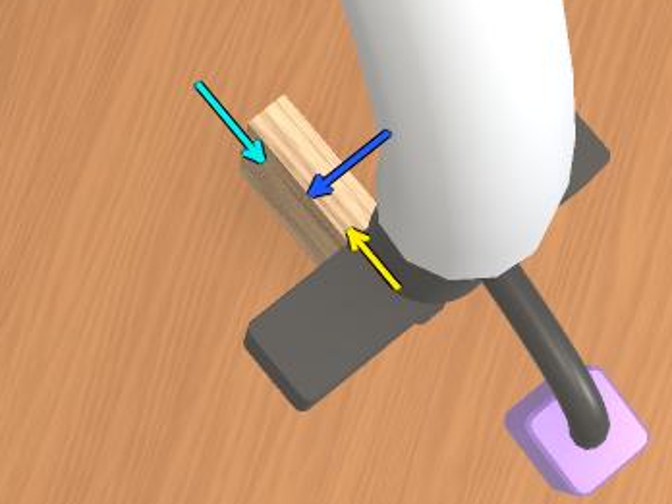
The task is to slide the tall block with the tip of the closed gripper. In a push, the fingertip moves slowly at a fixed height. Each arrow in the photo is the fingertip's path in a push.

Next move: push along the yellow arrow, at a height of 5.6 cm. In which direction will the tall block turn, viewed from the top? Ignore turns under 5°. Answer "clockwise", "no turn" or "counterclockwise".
no turn
